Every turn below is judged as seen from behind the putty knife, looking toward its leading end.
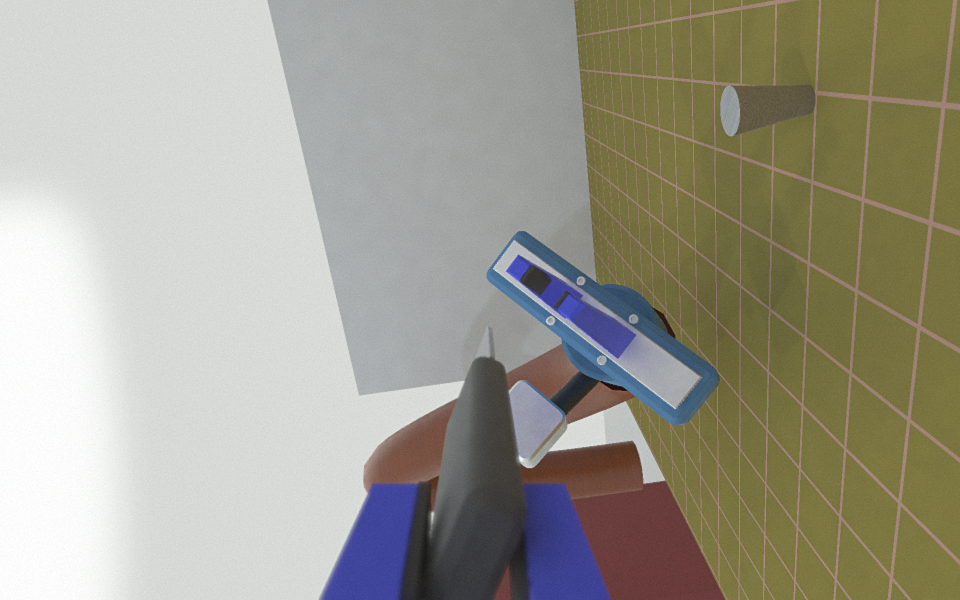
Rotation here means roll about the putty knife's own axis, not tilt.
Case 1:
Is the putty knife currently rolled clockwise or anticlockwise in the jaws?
clockwise
